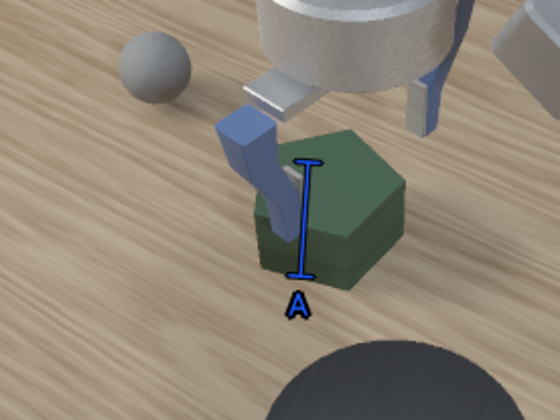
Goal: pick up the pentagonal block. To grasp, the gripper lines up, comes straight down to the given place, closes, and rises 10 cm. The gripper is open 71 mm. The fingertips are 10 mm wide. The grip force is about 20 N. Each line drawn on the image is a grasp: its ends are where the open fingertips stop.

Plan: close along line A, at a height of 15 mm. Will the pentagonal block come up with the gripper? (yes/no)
yes
